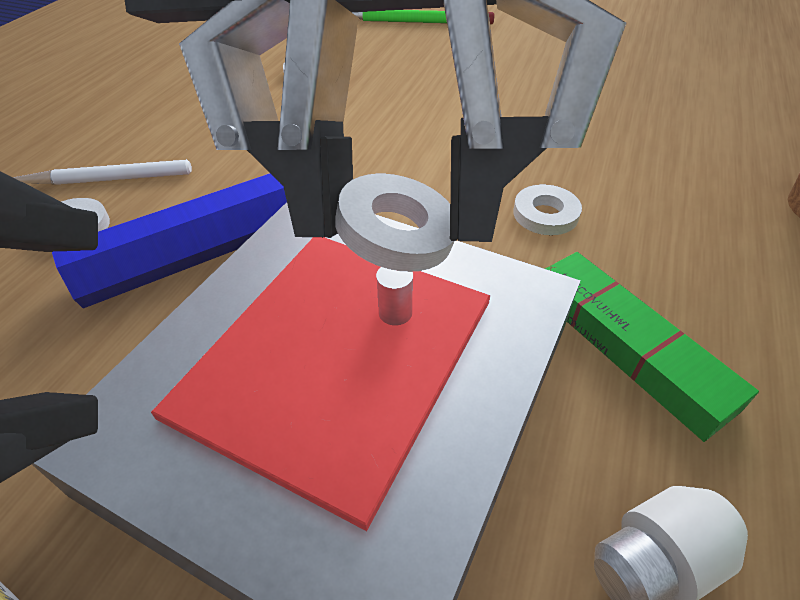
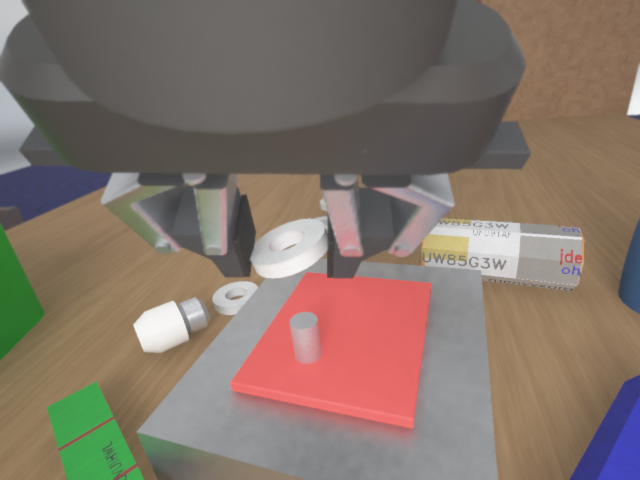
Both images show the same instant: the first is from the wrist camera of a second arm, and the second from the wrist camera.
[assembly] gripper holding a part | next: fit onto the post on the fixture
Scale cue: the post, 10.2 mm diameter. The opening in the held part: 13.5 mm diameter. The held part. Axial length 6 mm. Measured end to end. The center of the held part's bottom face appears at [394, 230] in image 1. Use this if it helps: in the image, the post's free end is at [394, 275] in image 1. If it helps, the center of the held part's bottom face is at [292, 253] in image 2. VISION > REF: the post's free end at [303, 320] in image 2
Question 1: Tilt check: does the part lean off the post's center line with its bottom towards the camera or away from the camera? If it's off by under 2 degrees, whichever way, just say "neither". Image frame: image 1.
neither

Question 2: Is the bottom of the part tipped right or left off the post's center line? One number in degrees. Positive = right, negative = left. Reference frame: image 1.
-14.7

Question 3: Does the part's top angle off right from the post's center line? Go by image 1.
Yes

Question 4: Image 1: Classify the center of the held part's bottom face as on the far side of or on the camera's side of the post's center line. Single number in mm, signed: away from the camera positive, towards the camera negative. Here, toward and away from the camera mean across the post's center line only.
-8.4
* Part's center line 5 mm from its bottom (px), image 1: [399, 213]
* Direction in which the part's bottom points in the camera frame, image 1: [-0.25, 0.67, 0.70]
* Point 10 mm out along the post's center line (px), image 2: [300, 297]
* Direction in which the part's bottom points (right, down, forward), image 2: [0.34, 0.82, 0.45]
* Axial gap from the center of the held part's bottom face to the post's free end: 23.6 mm
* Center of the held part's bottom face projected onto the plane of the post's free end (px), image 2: [300, 307]
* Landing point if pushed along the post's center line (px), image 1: [395, 297]

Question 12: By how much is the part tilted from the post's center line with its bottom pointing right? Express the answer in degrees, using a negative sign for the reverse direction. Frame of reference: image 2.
+14.6
